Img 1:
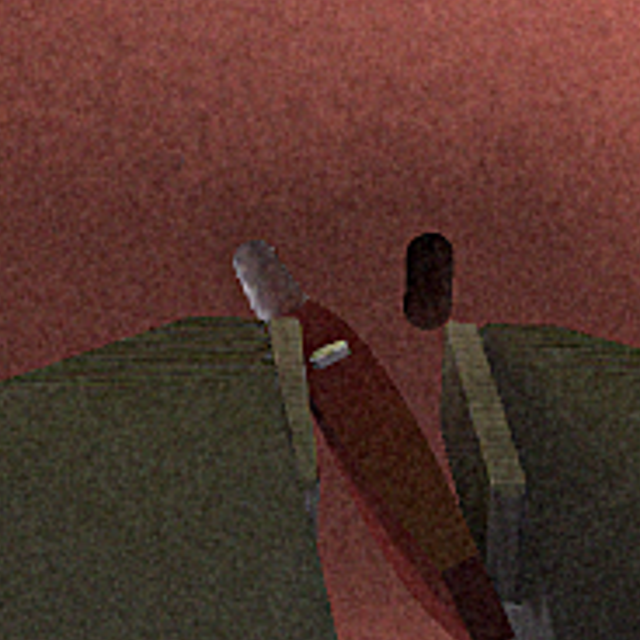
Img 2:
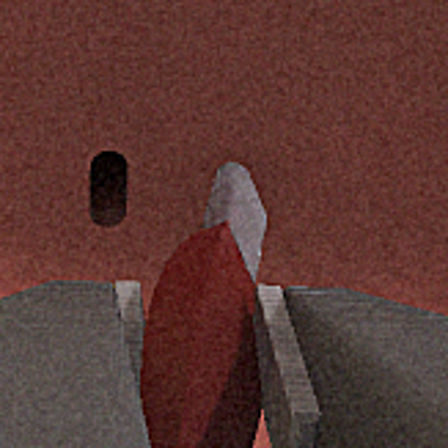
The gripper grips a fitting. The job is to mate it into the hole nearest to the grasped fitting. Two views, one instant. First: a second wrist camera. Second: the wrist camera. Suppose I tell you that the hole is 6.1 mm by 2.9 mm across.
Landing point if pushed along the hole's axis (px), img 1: (263, 277)
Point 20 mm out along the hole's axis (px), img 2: (117, 294)
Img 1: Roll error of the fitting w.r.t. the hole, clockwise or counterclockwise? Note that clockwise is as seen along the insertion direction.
Counterclockwise
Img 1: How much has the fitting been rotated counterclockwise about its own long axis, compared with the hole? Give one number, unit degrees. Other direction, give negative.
25
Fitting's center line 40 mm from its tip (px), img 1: (455, 569)
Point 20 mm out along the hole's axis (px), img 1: (467, 409)
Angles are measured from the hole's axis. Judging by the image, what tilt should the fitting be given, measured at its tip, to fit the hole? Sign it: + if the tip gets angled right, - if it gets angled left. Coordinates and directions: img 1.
10°
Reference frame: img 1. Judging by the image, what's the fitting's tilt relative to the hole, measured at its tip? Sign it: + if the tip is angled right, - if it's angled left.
-10°
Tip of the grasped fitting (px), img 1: (264, 282)
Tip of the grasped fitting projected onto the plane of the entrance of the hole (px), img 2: (239, 192)
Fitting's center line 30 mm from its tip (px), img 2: (201, 376)
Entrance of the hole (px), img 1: (428, 281)
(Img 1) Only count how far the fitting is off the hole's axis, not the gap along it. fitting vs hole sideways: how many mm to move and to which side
9.6 mm, right
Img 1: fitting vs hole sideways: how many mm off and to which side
9.6 mm, left
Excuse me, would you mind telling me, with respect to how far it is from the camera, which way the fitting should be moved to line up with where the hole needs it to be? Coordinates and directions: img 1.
Farther from the camera
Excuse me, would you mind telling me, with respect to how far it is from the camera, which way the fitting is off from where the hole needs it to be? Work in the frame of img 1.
Too near the camera
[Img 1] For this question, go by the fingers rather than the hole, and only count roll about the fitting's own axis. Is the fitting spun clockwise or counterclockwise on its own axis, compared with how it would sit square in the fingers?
Counterclockwise
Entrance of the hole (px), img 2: (108, 189)
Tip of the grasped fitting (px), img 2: (241, 197)
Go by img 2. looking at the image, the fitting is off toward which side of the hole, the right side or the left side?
the right side
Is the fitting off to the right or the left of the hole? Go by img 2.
It's off to the right.
